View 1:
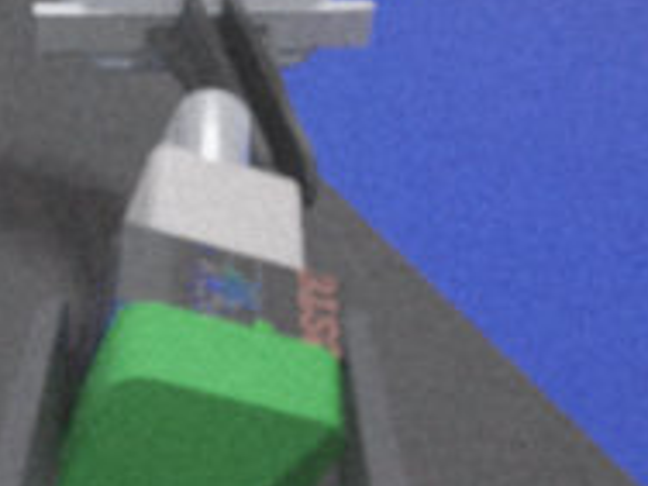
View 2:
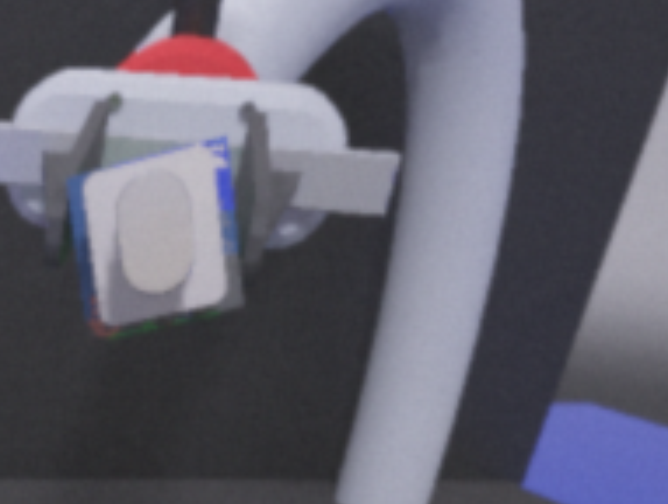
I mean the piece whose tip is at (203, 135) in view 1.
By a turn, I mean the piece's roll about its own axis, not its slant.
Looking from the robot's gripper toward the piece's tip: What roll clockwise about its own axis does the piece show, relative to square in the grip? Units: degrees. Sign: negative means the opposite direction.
18
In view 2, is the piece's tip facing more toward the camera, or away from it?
Toward
